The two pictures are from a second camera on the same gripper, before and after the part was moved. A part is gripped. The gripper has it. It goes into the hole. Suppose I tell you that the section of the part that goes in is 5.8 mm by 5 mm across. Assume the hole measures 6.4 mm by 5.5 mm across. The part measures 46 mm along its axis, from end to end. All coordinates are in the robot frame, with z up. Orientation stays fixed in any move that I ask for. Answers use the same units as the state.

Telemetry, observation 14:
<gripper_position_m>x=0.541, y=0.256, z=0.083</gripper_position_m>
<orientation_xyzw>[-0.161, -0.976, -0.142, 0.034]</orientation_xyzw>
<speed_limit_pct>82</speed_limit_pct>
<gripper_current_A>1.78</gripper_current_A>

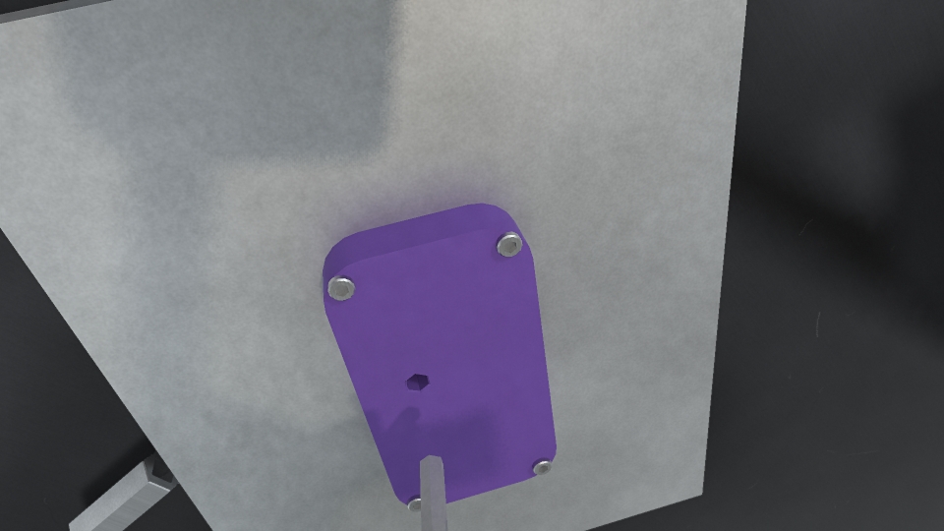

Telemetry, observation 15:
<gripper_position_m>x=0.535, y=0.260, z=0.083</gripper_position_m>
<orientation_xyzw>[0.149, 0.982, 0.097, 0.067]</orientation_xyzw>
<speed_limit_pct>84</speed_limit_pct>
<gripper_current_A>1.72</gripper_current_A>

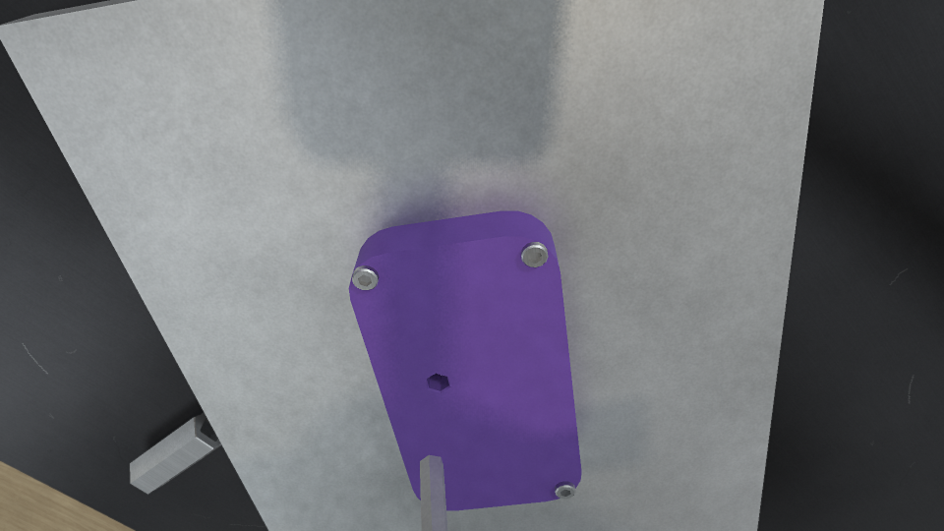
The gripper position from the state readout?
x=0.535, y=0.260, z=0.083
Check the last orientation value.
[0.149, 0.982, 0.097, 0.067]
